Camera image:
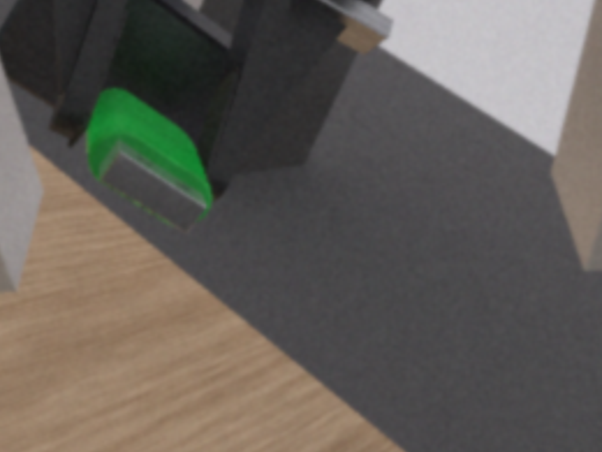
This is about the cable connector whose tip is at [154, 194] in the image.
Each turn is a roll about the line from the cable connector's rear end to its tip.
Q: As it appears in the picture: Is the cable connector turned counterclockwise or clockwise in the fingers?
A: Clockwise

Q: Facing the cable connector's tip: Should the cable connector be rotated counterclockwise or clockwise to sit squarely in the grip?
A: Counterclockwise

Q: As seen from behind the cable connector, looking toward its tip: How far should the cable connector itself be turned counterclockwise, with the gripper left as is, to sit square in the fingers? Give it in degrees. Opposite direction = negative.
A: -10
